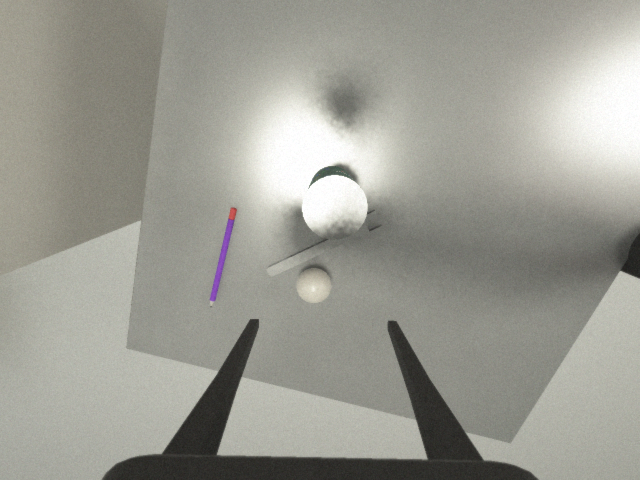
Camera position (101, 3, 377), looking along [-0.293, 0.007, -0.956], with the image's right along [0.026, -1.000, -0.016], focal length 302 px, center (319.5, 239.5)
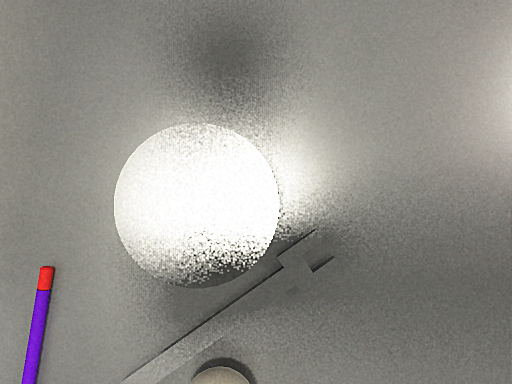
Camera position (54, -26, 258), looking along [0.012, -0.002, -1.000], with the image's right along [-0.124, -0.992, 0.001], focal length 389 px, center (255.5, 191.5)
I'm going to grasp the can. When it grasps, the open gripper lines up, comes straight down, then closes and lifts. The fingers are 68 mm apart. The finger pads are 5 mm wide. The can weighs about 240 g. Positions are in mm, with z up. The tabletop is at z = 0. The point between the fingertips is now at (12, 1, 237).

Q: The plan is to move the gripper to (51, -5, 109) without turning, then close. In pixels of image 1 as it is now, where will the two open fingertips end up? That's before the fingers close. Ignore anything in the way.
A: (293, 205) and (369, 206)

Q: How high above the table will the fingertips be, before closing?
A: 109 mm

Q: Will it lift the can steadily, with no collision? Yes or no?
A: Yes

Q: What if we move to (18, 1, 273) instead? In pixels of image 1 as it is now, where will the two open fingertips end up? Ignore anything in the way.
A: (239, 357) and (406, 360)

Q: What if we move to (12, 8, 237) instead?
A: (245, 322) and (373, 323)

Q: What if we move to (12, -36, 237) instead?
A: (328, 324) and (458, 326)

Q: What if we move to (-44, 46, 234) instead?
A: (187, 398) and (301, 400)
